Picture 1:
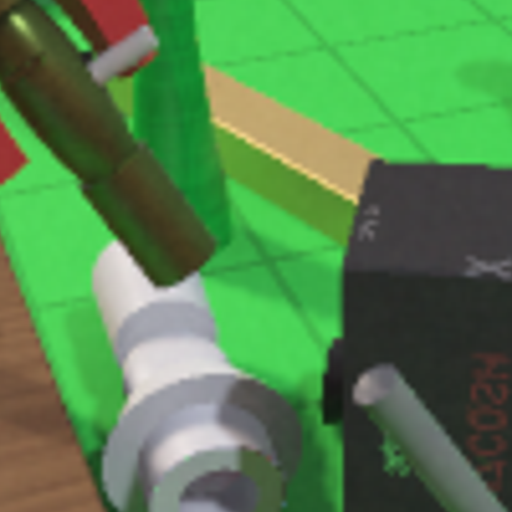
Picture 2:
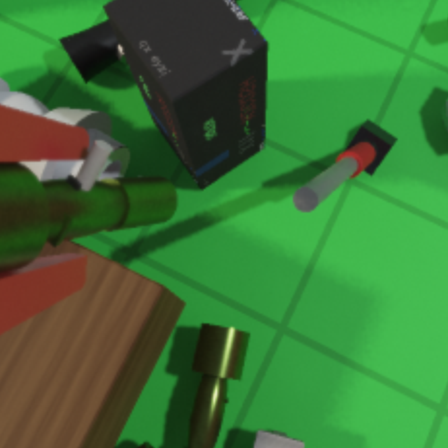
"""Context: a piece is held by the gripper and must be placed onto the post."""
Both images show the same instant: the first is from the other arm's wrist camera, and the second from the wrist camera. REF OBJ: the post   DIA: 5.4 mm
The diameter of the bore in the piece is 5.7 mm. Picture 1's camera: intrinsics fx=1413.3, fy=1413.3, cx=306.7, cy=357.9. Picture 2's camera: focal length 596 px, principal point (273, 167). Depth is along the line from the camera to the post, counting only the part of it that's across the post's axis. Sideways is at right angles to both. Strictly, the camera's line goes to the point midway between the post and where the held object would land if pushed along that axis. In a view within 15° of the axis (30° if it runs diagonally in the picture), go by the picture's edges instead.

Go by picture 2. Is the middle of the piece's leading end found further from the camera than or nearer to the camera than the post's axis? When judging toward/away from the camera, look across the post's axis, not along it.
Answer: further
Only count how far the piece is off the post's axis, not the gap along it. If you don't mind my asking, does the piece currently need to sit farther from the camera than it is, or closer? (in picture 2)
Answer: closer
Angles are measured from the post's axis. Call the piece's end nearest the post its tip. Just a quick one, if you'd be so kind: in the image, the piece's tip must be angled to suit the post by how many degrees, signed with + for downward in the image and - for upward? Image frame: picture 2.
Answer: -9.8°
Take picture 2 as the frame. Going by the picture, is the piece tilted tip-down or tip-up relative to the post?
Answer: tip-down
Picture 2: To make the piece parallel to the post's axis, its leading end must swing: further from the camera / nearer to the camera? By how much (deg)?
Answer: further, 4.4 degrees
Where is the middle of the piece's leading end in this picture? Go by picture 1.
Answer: (186, 265)
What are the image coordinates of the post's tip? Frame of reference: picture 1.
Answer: (375, 384)
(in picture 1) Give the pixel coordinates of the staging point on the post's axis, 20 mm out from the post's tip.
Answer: (276, 260)
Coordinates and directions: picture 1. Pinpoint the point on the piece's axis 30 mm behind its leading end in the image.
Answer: (31, 58)
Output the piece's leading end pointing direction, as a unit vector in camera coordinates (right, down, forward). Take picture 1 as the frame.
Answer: [0.54, 0.74, 0.40]
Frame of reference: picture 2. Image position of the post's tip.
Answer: (305, 199)
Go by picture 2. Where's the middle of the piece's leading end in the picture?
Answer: (158, 199)
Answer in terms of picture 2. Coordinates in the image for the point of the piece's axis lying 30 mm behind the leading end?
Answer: (43, 211)
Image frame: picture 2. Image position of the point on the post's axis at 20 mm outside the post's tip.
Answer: (279, 220)
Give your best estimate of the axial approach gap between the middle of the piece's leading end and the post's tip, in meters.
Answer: 0.012 m
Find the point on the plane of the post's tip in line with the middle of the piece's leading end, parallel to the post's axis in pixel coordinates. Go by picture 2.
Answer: (184, 189)
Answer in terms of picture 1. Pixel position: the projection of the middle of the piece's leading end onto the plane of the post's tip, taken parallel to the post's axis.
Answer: (243, 331)
